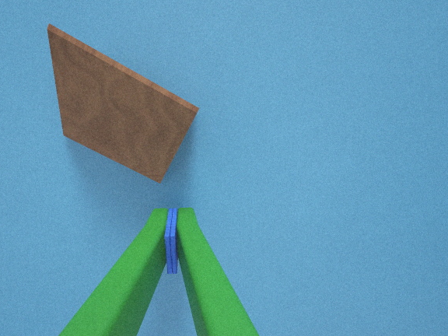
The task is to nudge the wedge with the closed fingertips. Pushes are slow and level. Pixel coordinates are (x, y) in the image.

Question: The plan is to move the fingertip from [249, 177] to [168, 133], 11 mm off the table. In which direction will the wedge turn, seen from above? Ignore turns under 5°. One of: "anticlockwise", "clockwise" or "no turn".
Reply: no turn
